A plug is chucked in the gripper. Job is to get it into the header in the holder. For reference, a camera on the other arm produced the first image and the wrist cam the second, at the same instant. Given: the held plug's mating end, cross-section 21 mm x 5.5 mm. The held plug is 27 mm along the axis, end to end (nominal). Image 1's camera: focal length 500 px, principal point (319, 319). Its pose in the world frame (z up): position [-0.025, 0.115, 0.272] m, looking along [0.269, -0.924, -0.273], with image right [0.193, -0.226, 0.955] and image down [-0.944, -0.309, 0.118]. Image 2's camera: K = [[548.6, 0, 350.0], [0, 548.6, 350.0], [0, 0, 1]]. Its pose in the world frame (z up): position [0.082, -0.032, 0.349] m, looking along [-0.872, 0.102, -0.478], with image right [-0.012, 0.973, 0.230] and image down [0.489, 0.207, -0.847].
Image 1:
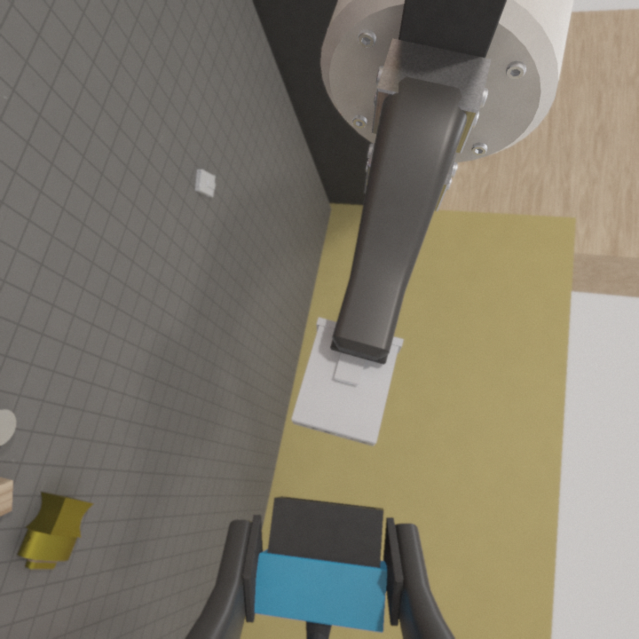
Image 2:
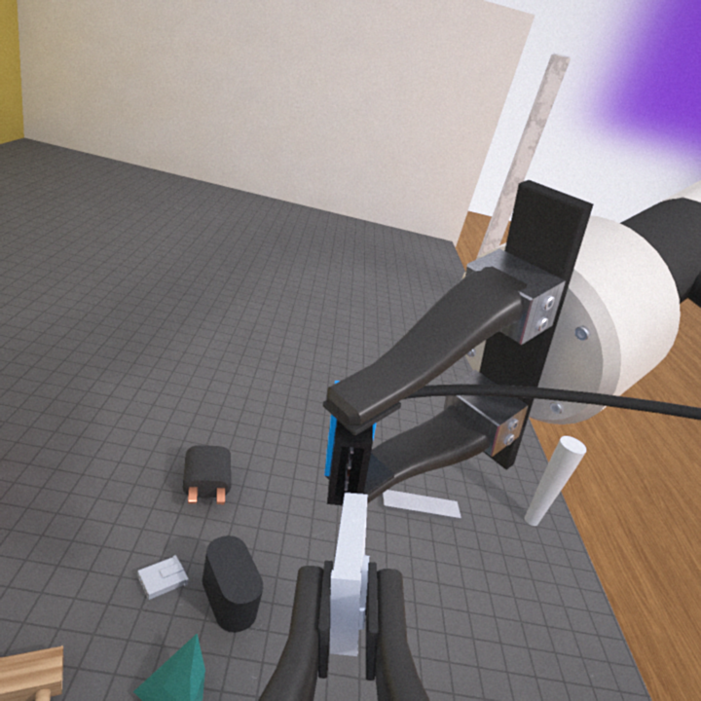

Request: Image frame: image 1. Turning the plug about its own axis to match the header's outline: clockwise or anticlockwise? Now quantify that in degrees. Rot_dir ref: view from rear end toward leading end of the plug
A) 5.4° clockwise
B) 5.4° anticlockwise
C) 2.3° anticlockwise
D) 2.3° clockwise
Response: A

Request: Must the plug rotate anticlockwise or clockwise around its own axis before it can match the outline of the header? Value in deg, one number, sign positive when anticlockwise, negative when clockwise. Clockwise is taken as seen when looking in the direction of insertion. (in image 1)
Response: -5.4

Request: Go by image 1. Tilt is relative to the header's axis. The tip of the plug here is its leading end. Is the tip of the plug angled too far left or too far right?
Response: Too far left

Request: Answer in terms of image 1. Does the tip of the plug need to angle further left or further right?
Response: Further right

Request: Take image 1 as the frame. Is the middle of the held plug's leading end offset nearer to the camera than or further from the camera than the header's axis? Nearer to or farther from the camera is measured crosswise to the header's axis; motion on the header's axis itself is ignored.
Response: Nearer

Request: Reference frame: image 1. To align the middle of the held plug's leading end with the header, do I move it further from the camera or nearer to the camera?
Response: Further

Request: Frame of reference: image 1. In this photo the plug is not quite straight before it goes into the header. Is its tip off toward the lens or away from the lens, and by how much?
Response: Toward the lens, 3.4°

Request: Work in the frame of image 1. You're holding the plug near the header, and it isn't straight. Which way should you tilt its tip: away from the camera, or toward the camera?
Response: away
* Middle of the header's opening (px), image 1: (330, 502)
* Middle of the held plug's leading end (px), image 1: (332, 433)
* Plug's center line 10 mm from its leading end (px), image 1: (343, 394)
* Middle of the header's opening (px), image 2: (348, 475)
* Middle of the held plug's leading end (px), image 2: (355, 526)
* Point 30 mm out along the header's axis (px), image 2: (344, 573)
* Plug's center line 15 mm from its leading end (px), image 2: (349, 572)
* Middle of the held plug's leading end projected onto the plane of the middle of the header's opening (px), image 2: (356, 478)
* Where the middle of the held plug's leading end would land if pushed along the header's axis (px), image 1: (326, 503)

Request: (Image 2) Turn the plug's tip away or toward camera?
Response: toward

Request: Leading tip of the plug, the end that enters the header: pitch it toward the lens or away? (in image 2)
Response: Toward the lens
